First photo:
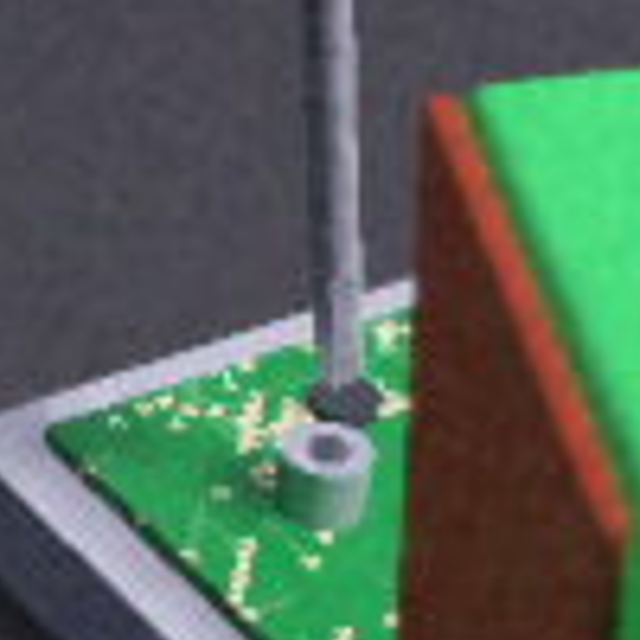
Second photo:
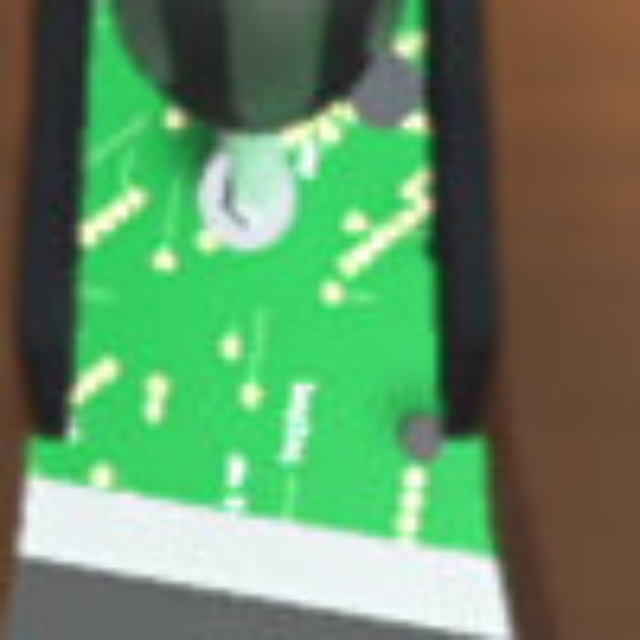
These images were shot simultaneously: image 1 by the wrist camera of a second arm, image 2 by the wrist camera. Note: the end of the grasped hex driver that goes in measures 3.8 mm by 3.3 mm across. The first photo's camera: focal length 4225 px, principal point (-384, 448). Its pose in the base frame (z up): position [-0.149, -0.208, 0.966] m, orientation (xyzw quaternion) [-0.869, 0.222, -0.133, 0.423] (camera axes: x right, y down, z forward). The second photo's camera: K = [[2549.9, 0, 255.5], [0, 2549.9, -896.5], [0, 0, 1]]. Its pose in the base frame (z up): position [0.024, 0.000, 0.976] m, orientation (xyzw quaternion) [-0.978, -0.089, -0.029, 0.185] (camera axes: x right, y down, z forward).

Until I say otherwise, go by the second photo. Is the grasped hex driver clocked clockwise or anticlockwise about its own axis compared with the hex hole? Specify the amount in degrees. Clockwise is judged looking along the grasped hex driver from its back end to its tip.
Can't tell exactly from this view: somewhere between 2° clockwise and 29° anticlockwise. A closer look or another angle would help.
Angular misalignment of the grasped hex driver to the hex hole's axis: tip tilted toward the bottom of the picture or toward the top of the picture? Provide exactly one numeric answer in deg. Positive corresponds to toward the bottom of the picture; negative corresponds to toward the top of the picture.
9
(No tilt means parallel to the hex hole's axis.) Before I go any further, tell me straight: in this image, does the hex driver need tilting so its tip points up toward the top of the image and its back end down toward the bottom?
Yes
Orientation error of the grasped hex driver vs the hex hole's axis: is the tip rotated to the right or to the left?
Right
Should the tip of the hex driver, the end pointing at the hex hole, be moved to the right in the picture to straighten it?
No
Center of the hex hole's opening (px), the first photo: (327, 448)
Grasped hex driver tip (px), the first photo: (339, 374)
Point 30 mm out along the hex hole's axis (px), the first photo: (384, 138)
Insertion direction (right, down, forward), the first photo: [-0.04, 0.79, 0.61]
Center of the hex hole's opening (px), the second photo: (246, 197)
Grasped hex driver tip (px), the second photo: (255, 198)
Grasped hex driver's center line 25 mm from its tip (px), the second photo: (255, 151)
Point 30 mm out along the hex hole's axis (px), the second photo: (285, 215)
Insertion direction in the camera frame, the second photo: [-0.09, 0.36, 0.93]
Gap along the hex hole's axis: 7.3 mm
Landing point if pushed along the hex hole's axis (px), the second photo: (247, 194)
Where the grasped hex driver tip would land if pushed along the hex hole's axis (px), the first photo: (326, 447)
